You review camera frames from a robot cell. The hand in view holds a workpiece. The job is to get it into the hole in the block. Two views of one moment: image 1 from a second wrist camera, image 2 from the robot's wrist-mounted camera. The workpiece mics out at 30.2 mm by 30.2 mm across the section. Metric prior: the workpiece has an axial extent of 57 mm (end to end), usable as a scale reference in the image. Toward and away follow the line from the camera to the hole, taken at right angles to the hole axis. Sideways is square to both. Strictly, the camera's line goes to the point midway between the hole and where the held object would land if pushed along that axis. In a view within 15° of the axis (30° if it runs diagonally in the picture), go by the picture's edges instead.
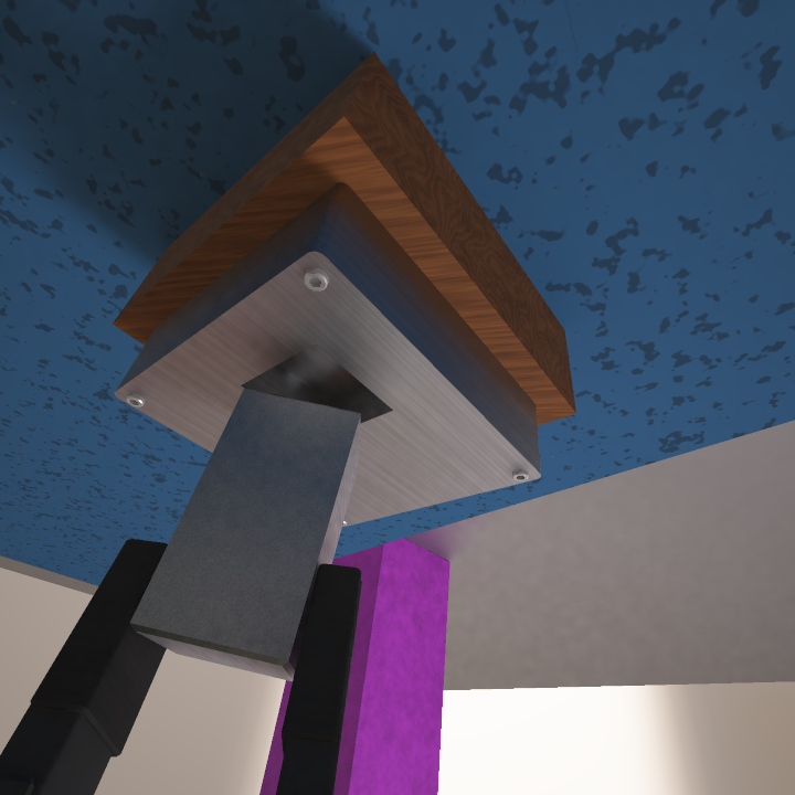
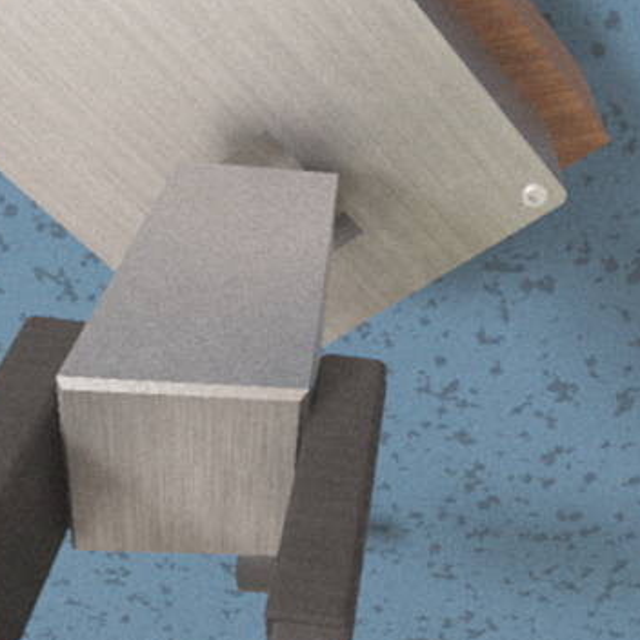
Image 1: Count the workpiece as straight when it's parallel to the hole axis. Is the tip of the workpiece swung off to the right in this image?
Yes.
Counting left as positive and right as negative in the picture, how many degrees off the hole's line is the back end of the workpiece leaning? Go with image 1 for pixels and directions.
3.4°
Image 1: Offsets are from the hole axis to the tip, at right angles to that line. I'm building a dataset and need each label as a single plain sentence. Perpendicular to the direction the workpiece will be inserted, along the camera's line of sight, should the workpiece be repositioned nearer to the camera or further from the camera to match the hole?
It should be repositioned nearer to the camera.
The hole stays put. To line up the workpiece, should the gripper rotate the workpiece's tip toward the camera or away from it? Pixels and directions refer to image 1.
Rotate the tip 3.5° away from the camera.
